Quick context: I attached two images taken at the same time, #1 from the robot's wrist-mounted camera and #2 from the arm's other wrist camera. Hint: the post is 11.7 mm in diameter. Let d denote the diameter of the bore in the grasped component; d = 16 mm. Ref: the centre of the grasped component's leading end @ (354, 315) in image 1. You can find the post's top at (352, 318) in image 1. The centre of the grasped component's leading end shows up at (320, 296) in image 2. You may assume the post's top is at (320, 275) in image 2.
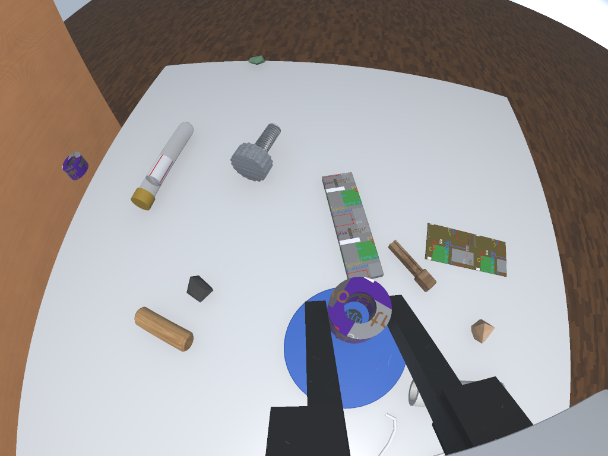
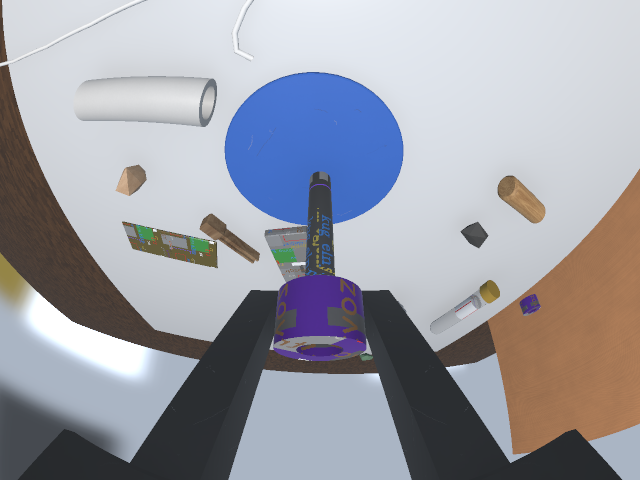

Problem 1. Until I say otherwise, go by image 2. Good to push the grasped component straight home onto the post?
Yes. It's lined up and straight, so slide it straight on.
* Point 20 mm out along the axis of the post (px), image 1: (357, 311)
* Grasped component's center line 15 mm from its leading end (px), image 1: (358, 309)
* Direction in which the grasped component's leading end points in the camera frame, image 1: [0.02, 0.46, 0.89]
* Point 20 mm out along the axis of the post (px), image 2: (320, 322)
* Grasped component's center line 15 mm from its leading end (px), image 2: (319, 334)
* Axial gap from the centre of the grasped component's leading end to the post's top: 10 mm
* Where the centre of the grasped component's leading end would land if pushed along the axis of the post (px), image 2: (320, 275)
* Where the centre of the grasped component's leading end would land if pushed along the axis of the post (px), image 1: (352, 318)
